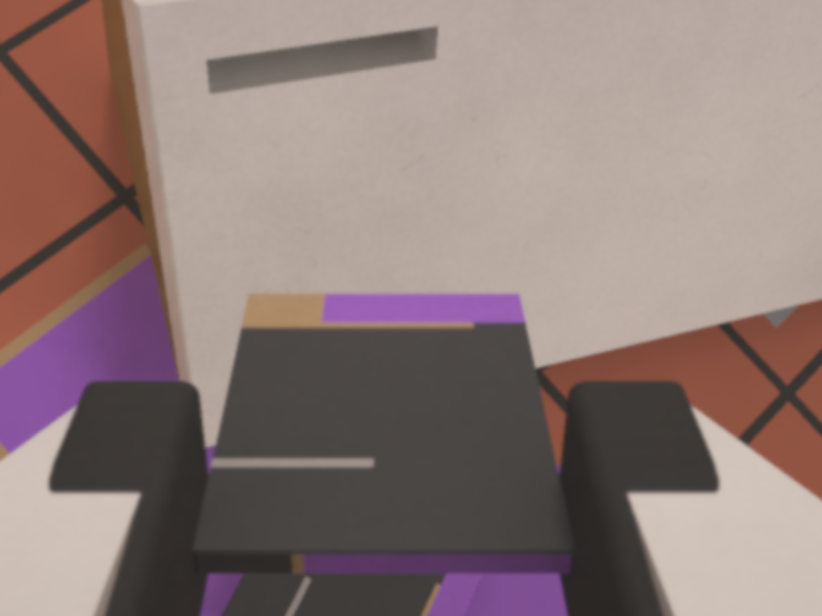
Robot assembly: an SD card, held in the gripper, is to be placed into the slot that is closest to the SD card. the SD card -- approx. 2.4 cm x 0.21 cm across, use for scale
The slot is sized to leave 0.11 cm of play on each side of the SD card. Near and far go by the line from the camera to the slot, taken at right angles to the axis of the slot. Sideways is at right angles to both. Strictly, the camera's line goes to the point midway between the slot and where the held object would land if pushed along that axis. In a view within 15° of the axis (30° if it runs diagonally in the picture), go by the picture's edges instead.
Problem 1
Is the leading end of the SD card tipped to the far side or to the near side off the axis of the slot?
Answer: Far side
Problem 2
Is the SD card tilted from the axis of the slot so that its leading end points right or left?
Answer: Right
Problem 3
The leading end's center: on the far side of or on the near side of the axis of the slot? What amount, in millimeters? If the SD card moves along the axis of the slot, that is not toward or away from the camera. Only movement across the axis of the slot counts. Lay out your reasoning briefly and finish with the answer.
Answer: Leading end at (383, 302), slot at (325, 59)
Gap along the axis ≈ 33.9 mm
Pushed straight in, it lands at (285, 99)
Its miss has a component of 16.6 px to the far side
Scale that way ≈ 7.58 px/mm
Offset = 16.6 / 7.58 = 2.2 mm
Final answer: 2.2 mm to the far side
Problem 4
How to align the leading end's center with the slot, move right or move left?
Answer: Right
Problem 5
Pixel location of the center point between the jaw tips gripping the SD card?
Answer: (383, 465)
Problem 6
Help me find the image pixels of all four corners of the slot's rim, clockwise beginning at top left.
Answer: (206, 59), (438, 25), (435, 59), (209, 94)
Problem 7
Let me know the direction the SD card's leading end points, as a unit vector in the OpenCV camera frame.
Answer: [0.00, -0.50, 0.86]
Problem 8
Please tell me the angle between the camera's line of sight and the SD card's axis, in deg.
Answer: 31
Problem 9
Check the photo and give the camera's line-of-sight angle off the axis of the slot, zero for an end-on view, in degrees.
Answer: 35
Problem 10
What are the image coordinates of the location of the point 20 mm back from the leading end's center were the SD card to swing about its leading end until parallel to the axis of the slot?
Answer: (468, 476)
